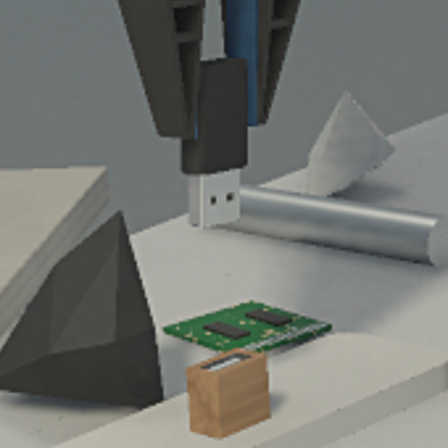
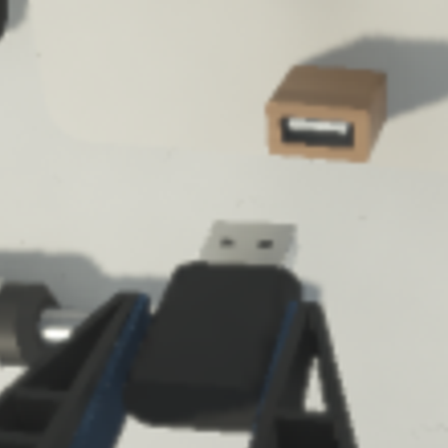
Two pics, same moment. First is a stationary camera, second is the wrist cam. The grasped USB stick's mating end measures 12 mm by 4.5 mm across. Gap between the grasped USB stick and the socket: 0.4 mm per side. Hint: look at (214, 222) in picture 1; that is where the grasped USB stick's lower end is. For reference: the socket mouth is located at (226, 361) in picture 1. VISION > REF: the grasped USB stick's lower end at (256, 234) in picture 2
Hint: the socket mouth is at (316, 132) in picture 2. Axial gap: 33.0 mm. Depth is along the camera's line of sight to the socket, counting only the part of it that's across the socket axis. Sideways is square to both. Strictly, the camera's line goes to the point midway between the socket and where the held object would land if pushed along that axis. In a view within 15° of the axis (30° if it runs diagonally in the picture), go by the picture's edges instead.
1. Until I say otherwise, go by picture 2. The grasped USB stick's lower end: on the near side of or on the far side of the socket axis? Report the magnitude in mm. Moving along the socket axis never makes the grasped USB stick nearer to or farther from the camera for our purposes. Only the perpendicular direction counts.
Near side, 1.0 mm
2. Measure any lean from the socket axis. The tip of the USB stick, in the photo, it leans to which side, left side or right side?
left
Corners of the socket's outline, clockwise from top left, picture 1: (199, 367), (237, 352), (253, 356), (215, 371)
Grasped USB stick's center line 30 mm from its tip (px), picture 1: (214, 89)
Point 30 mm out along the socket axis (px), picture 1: (218, 236)
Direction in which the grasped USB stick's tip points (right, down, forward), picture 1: [0.04, 0.95, 0.31]
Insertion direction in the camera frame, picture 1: [0.11, 0.93, 0.36]
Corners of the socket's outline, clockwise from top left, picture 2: (279, 115), (353, 121), (354, 149), (280, 143)
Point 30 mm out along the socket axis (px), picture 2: (262, 229)
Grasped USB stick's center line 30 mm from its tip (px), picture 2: (205, 373)
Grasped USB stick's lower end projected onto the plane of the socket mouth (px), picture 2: (316, 127)
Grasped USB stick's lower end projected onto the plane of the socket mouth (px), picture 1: (223, 360)
